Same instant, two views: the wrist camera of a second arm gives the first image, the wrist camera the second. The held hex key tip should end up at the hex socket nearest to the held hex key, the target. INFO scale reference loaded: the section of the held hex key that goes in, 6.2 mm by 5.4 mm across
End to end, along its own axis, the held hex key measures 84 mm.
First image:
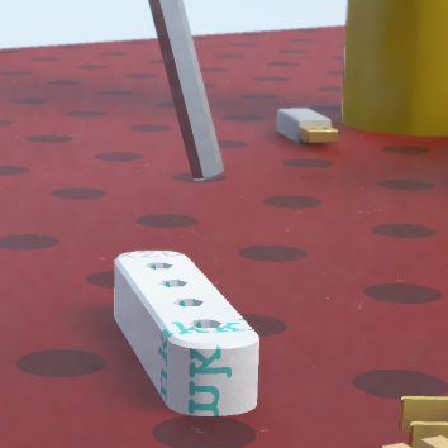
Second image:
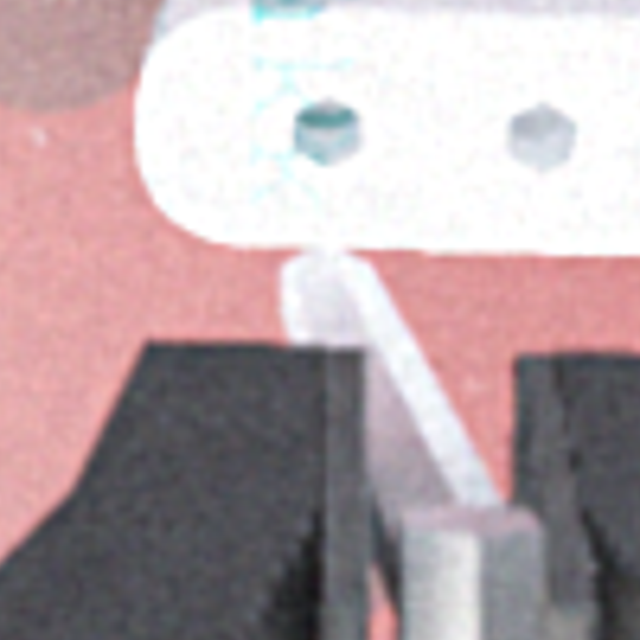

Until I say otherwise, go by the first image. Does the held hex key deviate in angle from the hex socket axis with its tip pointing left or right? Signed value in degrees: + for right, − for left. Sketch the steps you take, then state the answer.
Tip at [209, 176]
30 mm back along its center line: [169, 17]
If it were straight, that would be at [213, 11]
The difference has a component of 43.2 px left
At about 5.51 px/mm, that's 43.2 / 5.51 = 7.8 mm
Its back end leans asin(7.8 / 30) = 15° that way, so its tip points right
Answer: 15
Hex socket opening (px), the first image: [205, 323]
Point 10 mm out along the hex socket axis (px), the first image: [206, 274]
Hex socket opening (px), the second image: [328, 132]
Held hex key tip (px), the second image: [325, 289]
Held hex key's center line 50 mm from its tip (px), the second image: [396, 443]
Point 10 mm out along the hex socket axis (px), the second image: [327, 182]
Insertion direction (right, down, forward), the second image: [0.01, -0.37, 0.93]
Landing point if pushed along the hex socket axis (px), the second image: [328, 132]
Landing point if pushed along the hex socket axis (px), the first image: [205, 323]
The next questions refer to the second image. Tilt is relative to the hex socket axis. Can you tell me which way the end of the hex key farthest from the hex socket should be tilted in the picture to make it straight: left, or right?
Left
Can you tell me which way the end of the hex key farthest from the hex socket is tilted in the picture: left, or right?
Right
